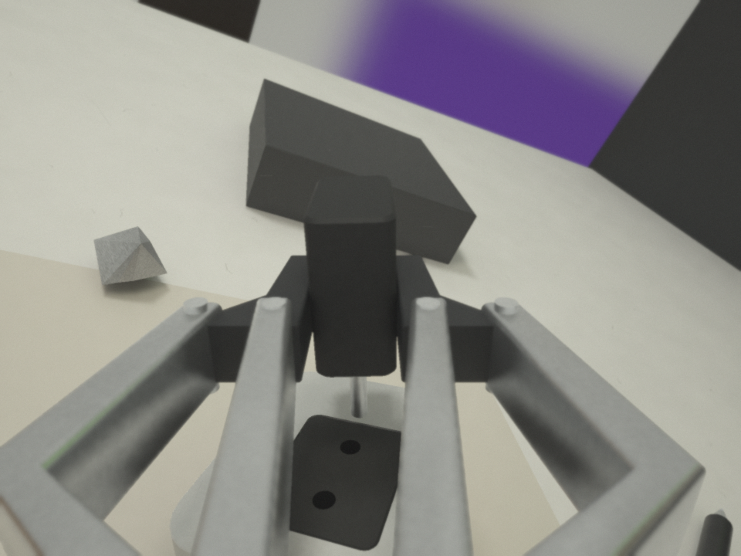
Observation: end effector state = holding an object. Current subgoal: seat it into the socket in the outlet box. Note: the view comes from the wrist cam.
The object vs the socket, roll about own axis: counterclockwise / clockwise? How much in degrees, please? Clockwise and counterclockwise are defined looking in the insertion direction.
Counterclockwise, 17 deg

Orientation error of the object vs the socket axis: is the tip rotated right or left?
Right

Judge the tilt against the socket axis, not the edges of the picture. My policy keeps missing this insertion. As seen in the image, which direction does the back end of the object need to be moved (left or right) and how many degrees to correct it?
Right, 2 degrees

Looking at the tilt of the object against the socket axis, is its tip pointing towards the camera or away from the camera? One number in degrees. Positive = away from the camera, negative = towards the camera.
+1

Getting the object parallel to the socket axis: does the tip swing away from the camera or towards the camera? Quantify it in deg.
Towards, 1 deg

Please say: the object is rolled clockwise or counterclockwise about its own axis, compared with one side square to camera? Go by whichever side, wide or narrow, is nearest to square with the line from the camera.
Clockwise

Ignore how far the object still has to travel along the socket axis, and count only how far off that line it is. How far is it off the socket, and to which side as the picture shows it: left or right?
6.4 mm to the right

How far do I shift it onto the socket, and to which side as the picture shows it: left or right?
6.4 mm to the left

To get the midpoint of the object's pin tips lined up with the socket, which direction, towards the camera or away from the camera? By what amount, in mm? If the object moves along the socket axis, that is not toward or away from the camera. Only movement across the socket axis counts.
Towards, 17.4 mm

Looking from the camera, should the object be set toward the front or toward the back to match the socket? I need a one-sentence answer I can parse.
It should be set toward the front.

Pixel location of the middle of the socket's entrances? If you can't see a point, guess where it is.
(338, 471)

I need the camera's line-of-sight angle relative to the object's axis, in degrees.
53 deg

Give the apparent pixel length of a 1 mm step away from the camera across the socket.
2.9

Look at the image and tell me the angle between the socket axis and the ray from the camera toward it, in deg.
46 deg

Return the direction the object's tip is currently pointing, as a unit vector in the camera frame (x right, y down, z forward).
[0.03, 0.91, 0.42]

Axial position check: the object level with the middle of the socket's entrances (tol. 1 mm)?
No

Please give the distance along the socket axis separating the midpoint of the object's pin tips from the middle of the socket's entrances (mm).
12.2 mm

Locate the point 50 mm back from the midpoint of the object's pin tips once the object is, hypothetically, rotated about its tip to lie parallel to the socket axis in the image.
(358, 219)

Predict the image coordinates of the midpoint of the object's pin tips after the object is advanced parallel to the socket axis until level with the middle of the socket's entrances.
(360, 426)
